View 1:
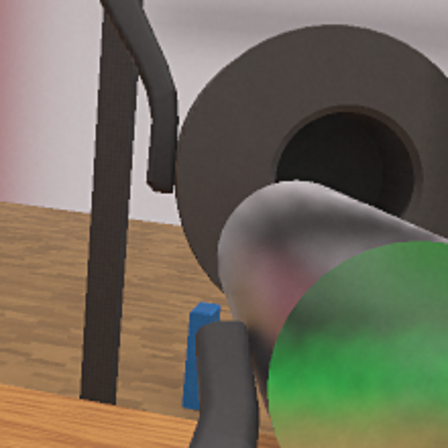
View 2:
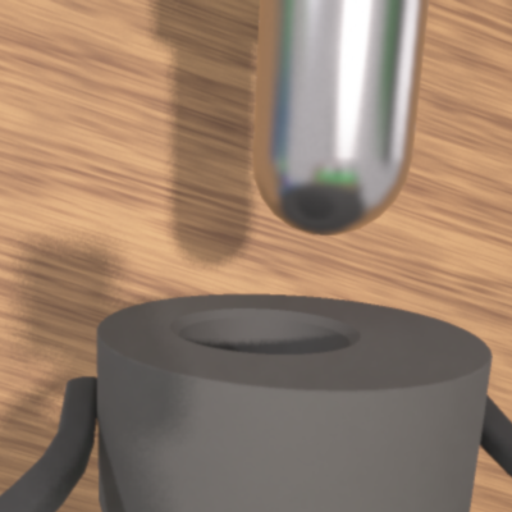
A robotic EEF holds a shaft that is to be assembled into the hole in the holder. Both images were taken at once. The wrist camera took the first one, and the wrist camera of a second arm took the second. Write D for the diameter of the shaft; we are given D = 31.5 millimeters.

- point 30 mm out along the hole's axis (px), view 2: (271, 169)
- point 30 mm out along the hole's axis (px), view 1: (374, 193)
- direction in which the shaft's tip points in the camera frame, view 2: [-0.01, 0.97, 0.23]
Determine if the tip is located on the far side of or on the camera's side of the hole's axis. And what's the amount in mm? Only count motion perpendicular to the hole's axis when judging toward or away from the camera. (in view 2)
far side, 18 mm
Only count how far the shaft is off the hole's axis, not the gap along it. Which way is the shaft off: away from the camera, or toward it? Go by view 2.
away
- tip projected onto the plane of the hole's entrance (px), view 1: (275, 238)
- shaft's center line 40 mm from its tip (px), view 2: (339, 29)
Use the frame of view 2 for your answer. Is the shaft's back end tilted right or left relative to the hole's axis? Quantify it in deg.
0 deg
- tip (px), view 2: (324, 234)
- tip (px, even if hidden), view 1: (284, 248)
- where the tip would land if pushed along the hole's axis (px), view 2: (318, 312)
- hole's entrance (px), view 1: (346, 182)
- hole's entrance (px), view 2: (262, 328)
